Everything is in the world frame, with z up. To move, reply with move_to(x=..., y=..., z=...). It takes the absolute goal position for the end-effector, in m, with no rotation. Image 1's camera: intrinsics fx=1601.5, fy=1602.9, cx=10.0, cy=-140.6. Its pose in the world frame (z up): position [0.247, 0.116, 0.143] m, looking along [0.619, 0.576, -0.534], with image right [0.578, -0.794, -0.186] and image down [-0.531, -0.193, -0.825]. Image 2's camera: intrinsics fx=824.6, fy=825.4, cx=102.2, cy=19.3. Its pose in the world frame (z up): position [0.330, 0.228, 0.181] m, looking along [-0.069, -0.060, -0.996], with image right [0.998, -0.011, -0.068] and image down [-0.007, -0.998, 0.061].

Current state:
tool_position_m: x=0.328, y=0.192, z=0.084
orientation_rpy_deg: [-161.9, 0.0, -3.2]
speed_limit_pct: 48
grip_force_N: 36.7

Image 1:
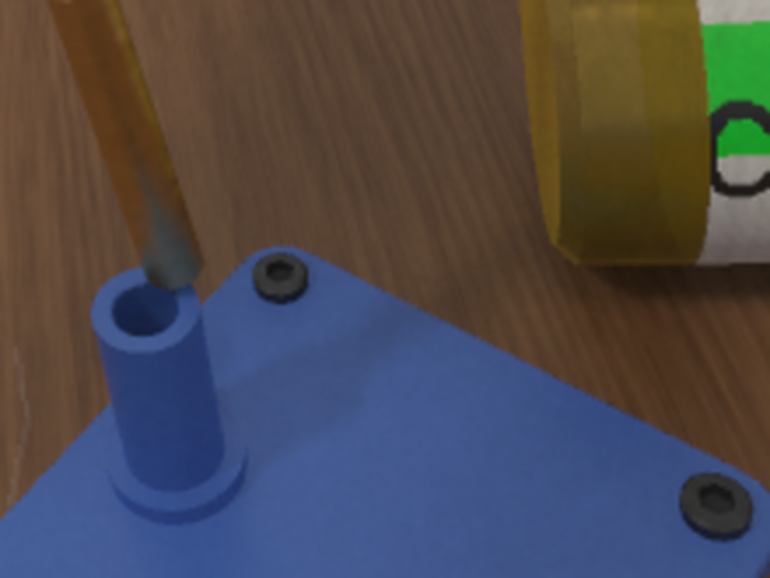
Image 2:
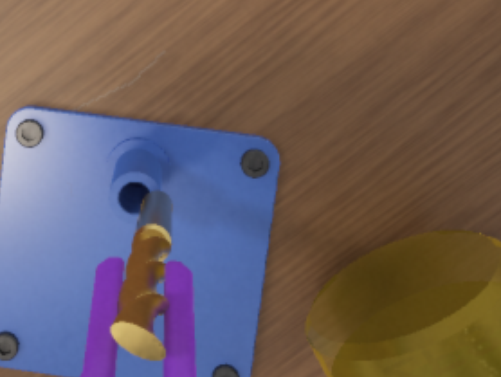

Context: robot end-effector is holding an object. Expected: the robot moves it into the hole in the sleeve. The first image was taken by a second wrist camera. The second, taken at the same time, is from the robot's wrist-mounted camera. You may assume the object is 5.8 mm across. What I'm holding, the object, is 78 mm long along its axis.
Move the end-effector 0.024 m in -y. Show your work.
Now at x=0.328, y=0.192, z=0.084
Move by x=0.000, y=-0.024, z=0.000
x: 0.328 + 0.000 = 0.328
y: 0.192 - 0.024 = 0.168
z: 0.084 + 0.000 = 0.084
So: move_to(x=0.328, y=0.168, z=0.084)
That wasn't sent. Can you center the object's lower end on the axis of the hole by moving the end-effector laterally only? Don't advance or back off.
move_to(x=0.324, y=0.193, z=0.084)
